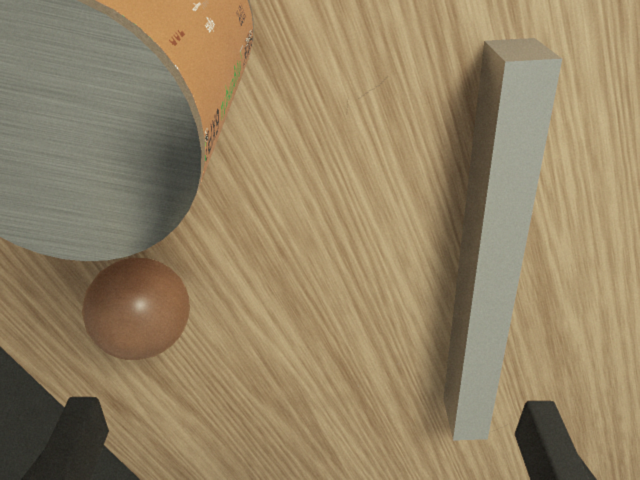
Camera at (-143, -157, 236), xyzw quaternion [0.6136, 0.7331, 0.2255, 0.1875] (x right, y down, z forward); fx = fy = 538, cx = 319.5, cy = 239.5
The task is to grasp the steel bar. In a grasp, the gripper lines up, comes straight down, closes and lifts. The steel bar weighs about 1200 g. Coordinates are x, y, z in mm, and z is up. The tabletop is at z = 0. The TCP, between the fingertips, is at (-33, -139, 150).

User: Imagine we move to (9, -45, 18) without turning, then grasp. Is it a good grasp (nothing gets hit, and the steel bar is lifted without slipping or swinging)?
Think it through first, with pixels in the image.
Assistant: Open fingertips: (380, 273) and (580, 275)
Their height above the table: 18 mm
Way in: clear.
The fingers overlap it by 13 mm from their tips.
Width at the pads: 22 mm
Once gripped, the pads press on it head-on.
Weight: about 1200 g
Center of mass: (486, 276), 4 mm horizontally from the middle of where it's gripped
The pads can hold that.
Answer: Yes.

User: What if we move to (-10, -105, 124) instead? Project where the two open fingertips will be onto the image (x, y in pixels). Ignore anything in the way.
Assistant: (241, 404) and (564, 407)

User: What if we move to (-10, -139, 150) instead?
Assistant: (108, 468) and (486, 471)
